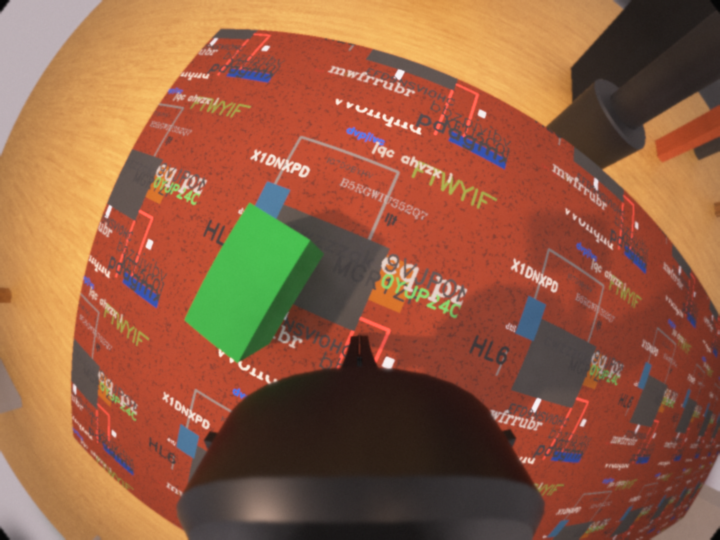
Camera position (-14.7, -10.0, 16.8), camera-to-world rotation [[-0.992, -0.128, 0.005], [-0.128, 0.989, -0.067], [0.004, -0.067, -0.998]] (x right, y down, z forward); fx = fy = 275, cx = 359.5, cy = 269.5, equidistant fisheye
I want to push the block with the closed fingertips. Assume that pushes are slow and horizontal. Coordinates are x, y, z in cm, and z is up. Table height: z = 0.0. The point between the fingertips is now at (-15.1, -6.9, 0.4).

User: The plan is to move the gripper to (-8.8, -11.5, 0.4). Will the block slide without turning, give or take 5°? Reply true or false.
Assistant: false
